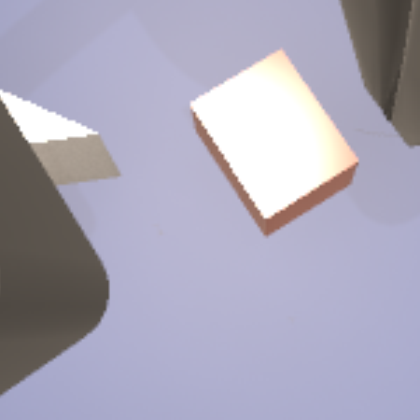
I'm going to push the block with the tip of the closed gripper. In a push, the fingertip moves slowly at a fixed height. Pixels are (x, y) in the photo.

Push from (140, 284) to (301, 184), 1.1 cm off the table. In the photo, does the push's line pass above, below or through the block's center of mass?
Below it

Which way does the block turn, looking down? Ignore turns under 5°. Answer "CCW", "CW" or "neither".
CCW
